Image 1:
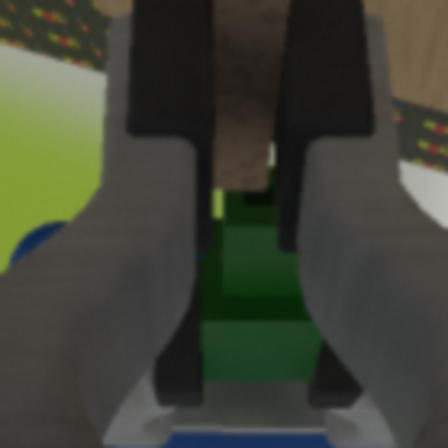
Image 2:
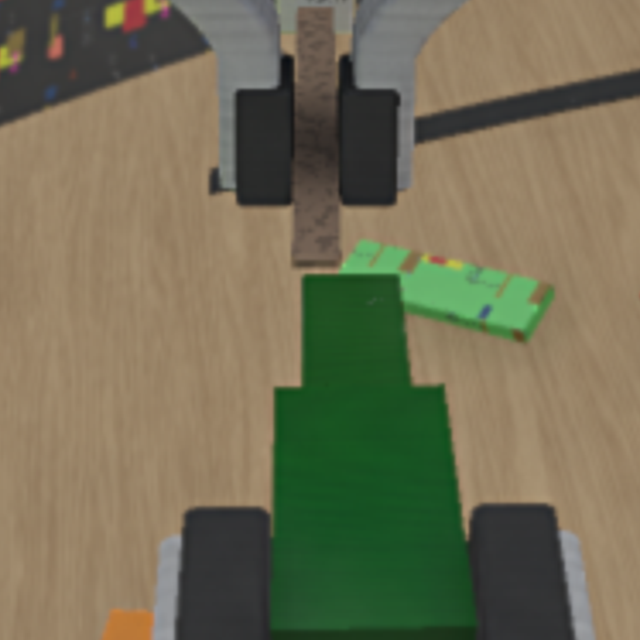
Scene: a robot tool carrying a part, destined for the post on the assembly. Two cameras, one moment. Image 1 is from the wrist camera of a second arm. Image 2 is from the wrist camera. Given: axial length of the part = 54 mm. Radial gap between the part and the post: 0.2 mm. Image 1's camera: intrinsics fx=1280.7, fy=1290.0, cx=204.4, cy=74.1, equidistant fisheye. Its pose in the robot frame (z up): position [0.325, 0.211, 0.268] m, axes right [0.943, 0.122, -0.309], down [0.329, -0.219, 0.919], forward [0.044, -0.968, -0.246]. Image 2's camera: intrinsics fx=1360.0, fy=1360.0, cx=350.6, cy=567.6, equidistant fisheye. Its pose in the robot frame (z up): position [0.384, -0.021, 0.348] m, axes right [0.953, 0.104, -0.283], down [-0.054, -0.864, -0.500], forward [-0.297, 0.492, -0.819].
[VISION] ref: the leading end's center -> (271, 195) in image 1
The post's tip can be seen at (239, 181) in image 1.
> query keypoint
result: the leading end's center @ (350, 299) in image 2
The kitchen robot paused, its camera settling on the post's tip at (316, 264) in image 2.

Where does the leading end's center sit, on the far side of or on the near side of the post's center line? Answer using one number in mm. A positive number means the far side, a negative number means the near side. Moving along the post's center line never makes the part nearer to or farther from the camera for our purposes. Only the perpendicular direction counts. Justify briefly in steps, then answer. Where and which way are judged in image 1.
Image 1: leading end at (271, 195), post at (239, 181)
Image 2: leading end at (350, 299), post at (316, 264)
Let g be the gap along the axis, d the offset away from image 1's camera, and s the offset to the right in image 1
s ≈ 3.6 mm
In image 1 it looks 1.2 mm out along the axis: 0.36 g - 0.93 d + 0.04 s = 1.2
In image 2 it looks 3.9 mm out along the axis: 0.57 g + 0.82 d - 0.08 s = 3.9
Solving: g = 5.8 mm, d = 1.1 mm
Answer: 1.1
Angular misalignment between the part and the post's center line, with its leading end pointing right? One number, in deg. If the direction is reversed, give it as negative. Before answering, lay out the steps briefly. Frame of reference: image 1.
Leading end at (271, 195)
50 mm back along its center line: (258, 328)
If it were straight, that would be at (254, 314)
The difference has a component of 4.9 px right
At about 6.91 px/mm, that's 4.9 / 6.91 = 0.7 mm
Its tail end leans asin(0.7 / 50) = 1° that way, so its leading end points left
Answer: -1
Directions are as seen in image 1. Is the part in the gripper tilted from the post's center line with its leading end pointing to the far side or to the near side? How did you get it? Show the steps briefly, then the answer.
Leading end at (271, 195)
50 mm back along its center line: (258, 328)
If it were straight, that would be at (254, 314)
The difference has a component of 13.8 px to the near side
At about 6.7 px/mm, that's 13.8 / 6.7 = 2.1 mm
Its tail end leans asin(2.1 / 50) = 2° that way, so its leading end points to the far side
Answer: Far side
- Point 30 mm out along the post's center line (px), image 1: (233, 266)
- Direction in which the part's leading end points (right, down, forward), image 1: [-0.01, -0.47, -0.88]
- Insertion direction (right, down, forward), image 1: [0.00, -0.43, -0.90]
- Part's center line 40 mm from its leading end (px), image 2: (365, 561)
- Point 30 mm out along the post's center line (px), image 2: (317, 445)
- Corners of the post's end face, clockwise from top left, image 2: (296, 260), (336, 260), (336, 268), (296, 267)
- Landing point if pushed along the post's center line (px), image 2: (349, 268)
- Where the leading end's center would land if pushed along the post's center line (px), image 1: (274, 175)
